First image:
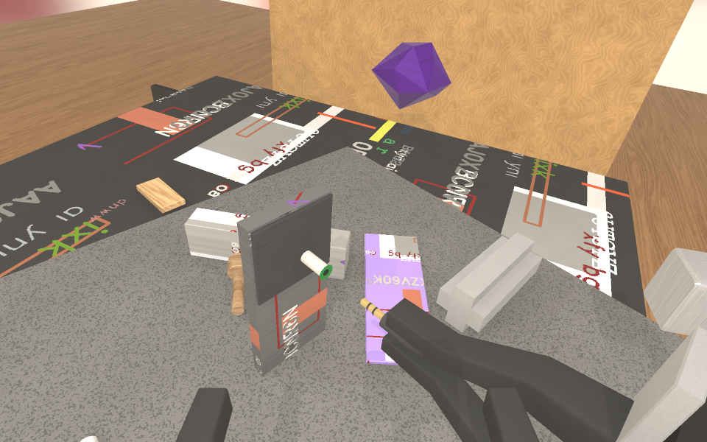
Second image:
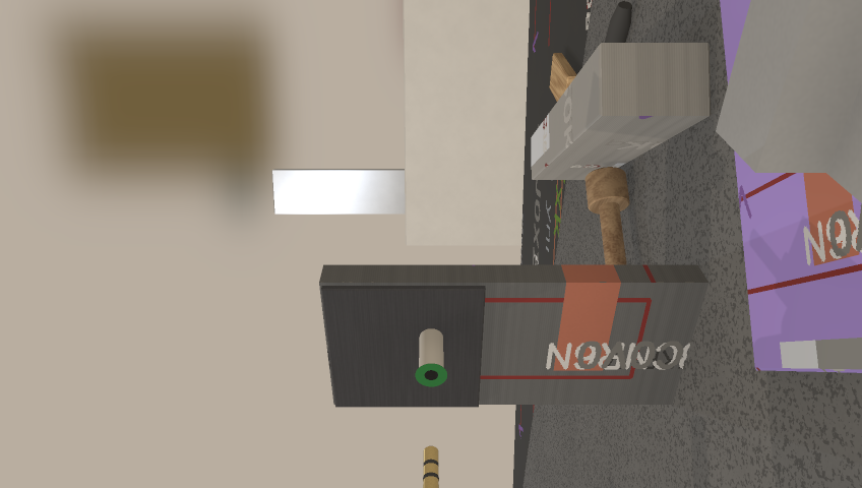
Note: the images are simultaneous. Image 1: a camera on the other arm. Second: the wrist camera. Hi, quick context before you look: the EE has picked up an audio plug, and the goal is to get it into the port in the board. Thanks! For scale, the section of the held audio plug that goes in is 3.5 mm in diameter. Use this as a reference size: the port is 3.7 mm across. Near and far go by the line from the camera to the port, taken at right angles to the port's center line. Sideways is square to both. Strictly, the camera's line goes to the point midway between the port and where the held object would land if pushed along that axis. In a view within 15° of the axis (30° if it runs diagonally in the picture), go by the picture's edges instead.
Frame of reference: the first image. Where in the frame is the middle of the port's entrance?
(326, 272)
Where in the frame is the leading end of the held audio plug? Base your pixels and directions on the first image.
(362, 300)
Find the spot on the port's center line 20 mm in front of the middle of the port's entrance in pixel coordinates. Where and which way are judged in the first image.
(355, 295)
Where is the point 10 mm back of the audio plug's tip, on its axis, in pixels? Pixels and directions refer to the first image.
(378, 313)
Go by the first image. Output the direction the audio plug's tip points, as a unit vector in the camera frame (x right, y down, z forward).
[-0.72, -0.46, 0.52]
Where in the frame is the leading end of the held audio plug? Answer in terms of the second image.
(431, 449)
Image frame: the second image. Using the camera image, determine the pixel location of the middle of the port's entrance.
(431, 375)
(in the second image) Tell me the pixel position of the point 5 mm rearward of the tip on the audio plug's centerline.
(431, 467)
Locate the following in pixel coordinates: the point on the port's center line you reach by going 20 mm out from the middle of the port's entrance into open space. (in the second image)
(431, 434)
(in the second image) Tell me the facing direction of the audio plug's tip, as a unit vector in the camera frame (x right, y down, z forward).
[0.00, -0.54, 0.84]
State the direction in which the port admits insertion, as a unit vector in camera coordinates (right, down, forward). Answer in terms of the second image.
[0.00, -0.54, 0.84]
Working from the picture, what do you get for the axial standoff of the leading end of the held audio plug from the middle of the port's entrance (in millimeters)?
24.2 mm
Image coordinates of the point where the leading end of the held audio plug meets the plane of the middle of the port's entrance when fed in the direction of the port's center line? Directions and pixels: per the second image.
(431, 375)
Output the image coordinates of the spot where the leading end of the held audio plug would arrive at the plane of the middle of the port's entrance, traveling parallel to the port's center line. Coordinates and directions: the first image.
(326, 272)
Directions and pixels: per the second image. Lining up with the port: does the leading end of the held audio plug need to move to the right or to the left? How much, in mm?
Right, 0.1 mm
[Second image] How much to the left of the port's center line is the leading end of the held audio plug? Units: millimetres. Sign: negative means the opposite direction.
0.1
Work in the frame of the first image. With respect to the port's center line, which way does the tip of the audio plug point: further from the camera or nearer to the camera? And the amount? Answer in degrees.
0°
